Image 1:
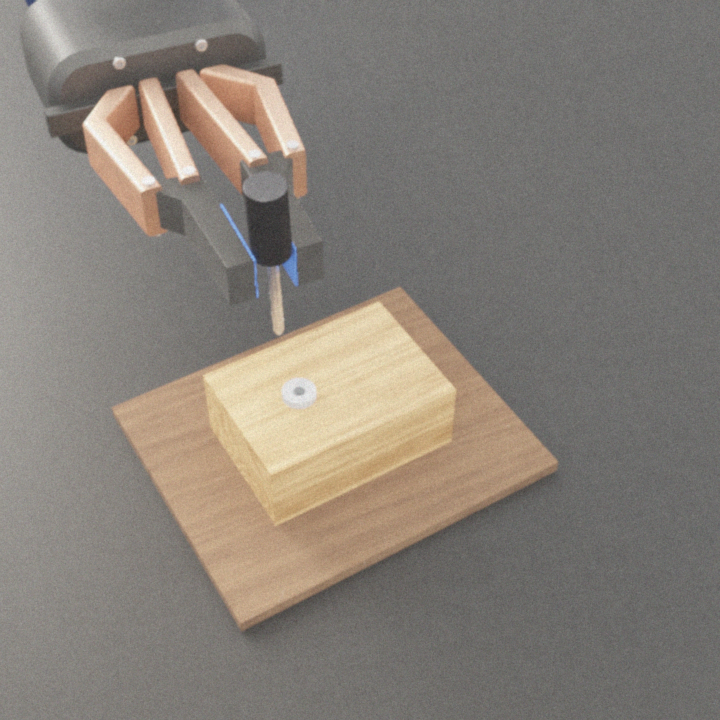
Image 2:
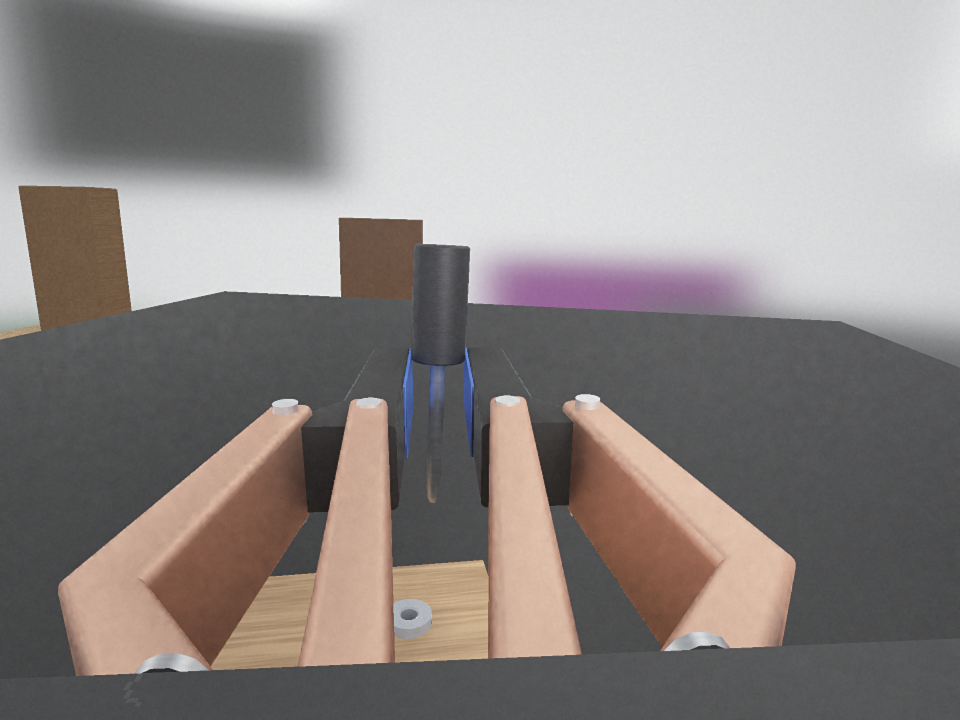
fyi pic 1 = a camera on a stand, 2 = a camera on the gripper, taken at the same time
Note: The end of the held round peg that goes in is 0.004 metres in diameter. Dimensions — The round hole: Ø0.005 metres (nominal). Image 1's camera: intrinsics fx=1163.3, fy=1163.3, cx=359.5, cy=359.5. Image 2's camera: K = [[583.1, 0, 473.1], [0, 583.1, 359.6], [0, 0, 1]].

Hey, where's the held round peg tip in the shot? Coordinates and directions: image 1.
(279, 332)
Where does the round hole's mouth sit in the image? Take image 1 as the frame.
(298, 390)
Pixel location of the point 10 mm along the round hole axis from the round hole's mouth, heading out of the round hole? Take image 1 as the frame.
(297, 373)
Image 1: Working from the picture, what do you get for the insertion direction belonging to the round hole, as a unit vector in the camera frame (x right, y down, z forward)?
[0.00, 0.68, 0.73]
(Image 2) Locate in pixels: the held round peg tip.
(432, 501)
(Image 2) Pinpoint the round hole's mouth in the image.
(409, 613)
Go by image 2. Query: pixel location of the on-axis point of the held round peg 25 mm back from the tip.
(435, 415)
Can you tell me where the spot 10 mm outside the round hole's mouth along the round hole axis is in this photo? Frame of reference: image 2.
(409, 583)
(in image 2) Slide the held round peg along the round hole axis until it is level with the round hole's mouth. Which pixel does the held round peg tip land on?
(431, 611)
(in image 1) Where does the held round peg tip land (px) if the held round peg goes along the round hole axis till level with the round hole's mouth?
(283, 397)
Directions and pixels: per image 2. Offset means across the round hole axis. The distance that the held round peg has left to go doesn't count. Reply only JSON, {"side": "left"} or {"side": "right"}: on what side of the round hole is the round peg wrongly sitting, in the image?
{"side": "right"}
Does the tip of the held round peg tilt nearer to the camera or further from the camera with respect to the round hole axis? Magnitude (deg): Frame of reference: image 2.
2 degrees nearer
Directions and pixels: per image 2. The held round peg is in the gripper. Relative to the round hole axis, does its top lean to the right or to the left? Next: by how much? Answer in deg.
2 degrees right
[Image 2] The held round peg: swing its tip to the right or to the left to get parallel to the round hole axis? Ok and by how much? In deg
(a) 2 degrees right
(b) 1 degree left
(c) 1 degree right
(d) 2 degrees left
a
